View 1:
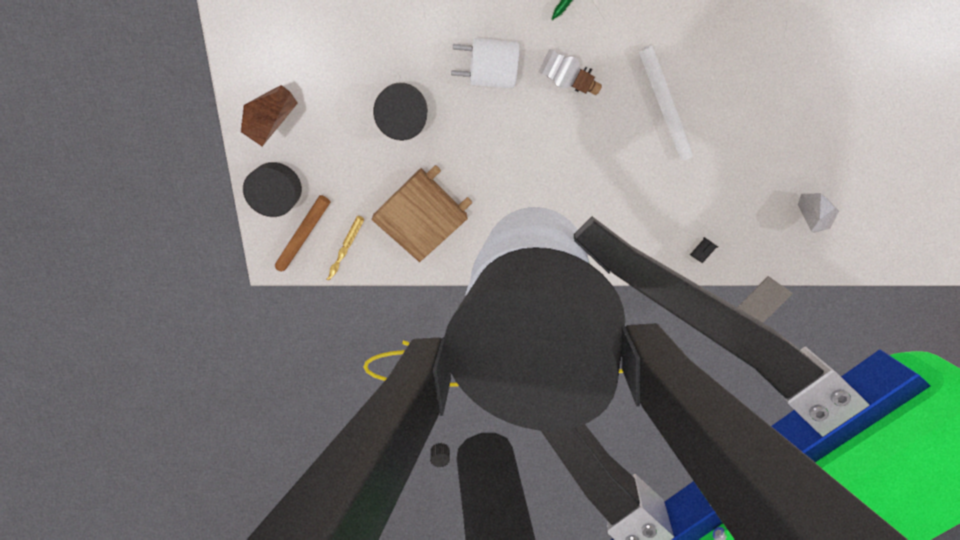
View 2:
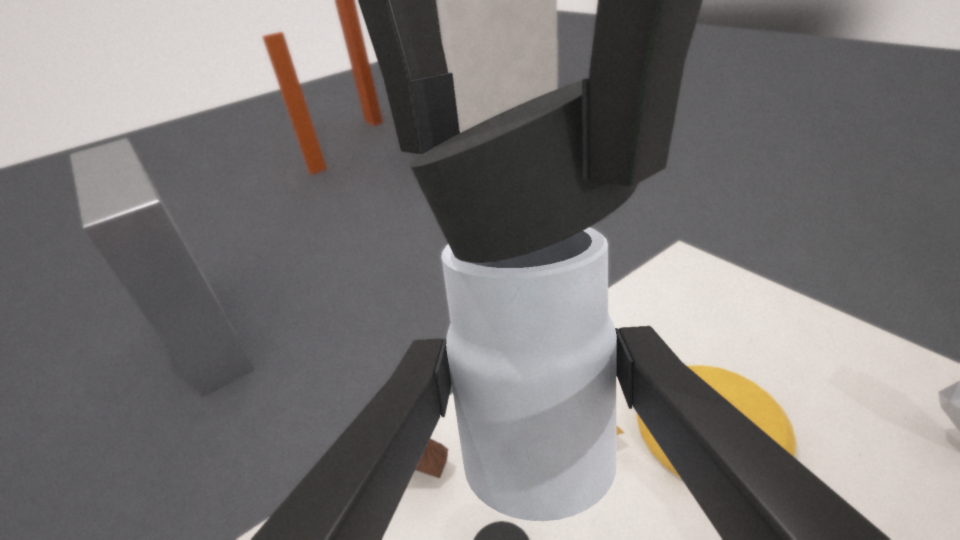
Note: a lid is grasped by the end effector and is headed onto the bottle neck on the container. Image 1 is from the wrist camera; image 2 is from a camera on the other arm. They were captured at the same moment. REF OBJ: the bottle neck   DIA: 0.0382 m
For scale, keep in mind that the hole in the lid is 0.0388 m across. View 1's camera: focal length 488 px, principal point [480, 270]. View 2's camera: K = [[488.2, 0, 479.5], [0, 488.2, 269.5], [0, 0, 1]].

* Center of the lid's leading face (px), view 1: [544, 315]
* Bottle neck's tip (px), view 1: [528, 311]
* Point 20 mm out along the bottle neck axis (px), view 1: [524, 338]
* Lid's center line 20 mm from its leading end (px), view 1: [527, 362]
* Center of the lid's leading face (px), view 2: [541, 213]
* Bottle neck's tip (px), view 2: [522, 242]
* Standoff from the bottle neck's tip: 7 mm
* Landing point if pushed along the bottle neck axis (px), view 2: [543, 244]
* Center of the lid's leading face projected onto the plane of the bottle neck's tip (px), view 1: [545, 306]

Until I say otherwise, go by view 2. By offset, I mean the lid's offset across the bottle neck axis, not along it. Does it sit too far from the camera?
No.

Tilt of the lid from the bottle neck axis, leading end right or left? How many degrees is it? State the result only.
Right, 18°

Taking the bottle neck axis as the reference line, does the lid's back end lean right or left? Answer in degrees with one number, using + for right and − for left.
-18

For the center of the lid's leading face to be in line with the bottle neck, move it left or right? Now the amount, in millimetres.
Left, 5 mm

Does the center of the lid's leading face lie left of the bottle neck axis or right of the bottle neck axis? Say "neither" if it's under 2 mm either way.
Right

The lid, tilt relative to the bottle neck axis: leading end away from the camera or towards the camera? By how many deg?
Away, 2°
